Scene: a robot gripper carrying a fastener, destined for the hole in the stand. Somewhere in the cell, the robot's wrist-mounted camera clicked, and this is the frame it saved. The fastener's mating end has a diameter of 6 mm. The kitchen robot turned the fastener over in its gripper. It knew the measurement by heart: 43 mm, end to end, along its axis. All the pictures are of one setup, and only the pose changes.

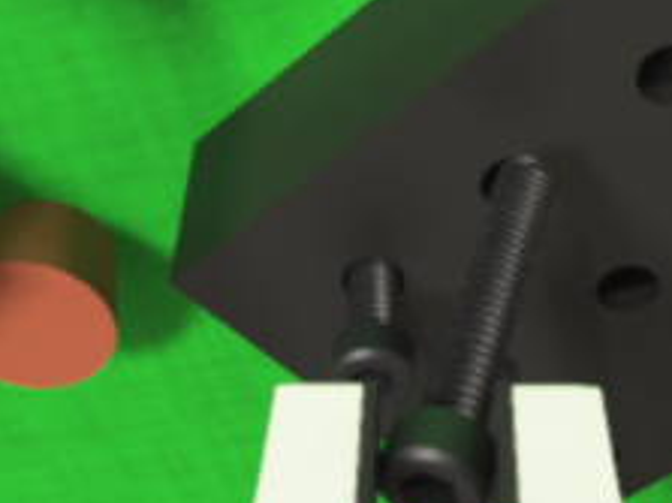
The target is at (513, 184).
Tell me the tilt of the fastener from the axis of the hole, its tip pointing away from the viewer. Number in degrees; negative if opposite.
3
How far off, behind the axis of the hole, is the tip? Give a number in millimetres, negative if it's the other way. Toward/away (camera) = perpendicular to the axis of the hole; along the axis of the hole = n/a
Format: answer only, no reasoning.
-6.9

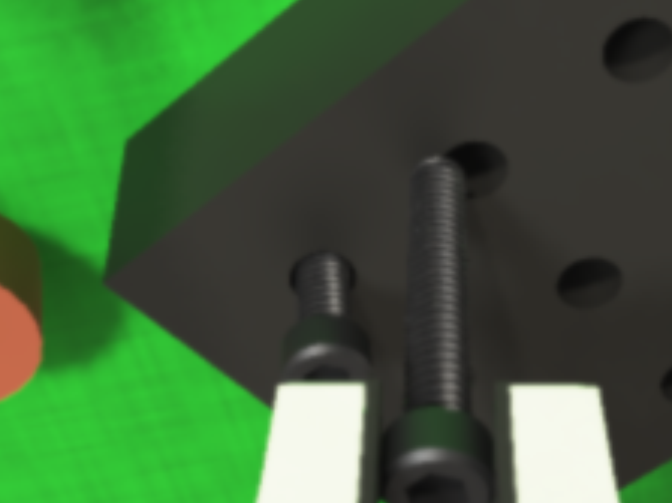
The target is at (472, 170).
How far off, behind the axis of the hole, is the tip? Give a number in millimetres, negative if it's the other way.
-0.7

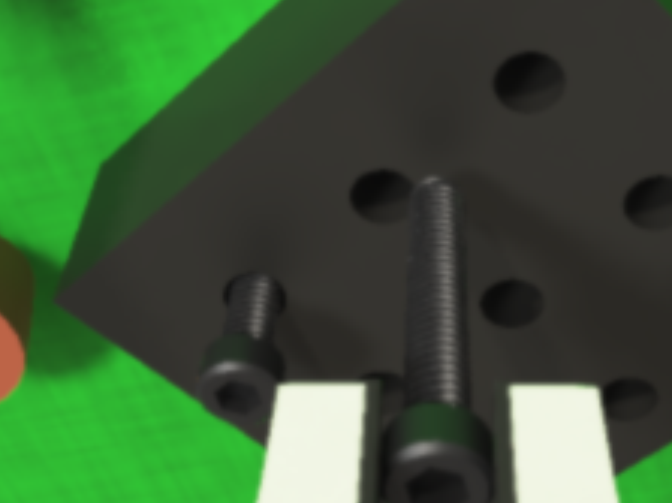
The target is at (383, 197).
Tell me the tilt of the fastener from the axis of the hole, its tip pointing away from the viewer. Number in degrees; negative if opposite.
4
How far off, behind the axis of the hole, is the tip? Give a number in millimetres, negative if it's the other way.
-4.0

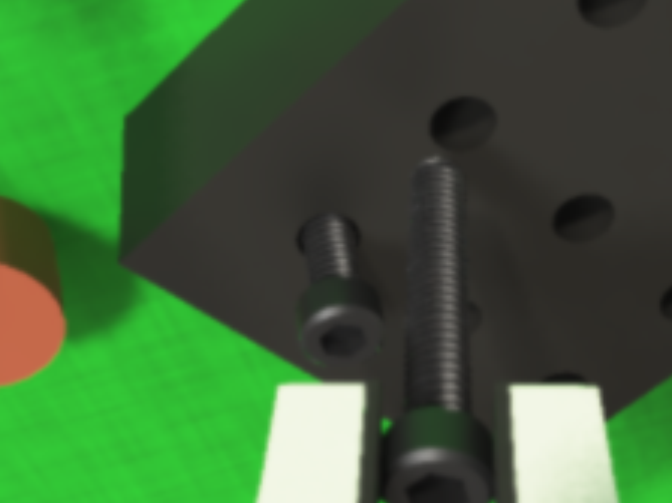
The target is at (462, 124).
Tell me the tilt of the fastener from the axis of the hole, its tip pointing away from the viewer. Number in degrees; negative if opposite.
6

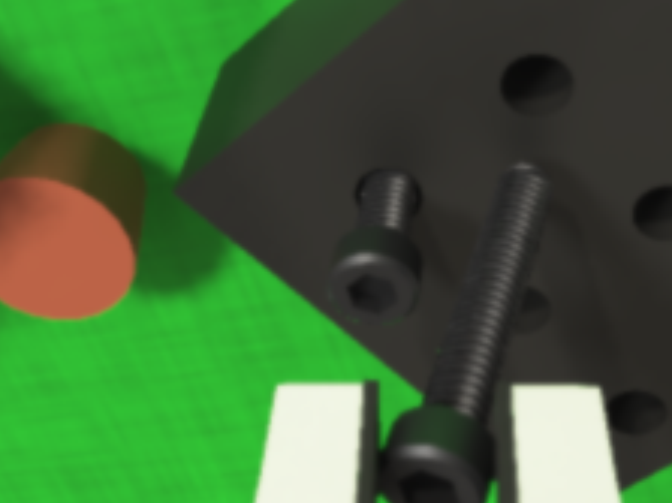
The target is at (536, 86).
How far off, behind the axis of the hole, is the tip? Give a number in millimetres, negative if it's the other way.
9.6
